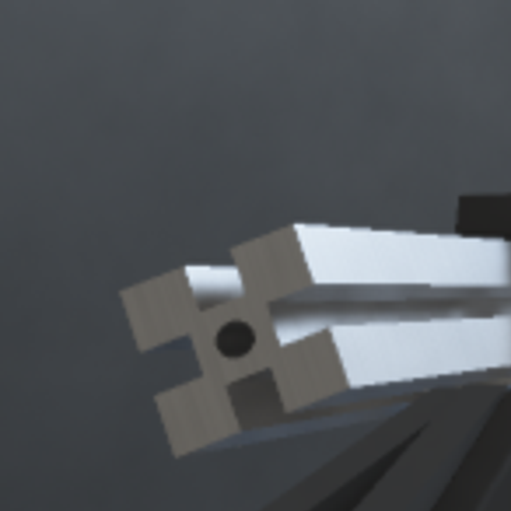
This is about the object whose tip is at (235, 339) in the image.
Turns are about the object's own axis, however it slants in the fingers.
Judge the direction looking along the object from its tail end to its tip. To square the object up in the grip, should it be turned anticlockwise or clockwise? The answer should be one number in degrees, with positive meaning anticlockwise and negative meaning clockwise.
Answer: +24.8
